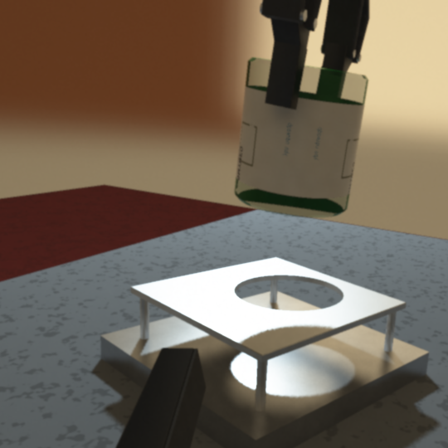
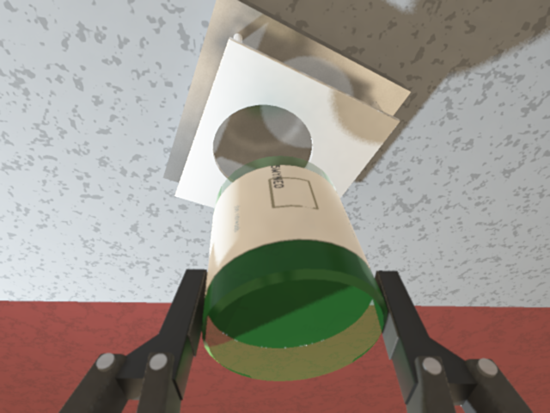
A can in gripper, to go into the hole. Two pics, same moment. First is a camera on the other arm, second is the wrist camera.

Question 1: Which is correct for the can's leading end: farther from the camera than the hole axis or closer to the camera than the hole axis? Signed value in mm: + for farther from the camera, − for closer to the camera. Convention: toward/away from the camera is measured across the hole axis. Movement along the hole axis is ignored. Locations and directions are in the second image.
0

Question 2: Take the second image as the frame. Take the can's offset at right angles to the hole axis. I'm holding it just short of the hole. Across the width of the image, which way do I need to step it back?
To the left.

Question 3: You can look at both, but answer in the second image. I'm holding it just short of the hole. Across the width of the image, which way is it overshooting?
To the right.

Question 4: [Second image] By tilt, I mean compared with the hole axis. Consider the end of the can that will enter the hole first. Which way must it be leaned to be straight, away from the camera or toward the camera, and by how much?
Toward the camera, 5°

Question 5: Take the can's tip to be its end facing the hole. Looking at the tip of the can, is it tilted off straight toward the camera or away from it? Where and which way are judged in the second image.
Away
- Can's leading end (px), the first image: [291, 202]
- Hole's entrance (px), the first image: [289, 291]
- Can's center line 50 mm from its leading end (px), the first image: [303, 111]
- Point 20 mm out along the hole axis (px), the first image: [291, 258]
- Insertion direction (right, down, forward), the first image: [-0.08, 0.97, 0.23]
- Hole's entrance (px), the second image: [263, 152]
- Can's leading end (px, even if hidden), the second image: [276, 208]
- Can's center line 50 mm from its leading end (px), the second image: [288, 284]
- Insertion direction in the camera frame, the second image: [-0.05, -0.66, 0.75]
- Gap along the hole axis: 54 mm
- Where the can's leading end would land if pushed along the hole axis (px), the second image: [272, 152]
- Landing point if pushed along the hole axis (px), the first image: [285, 294]
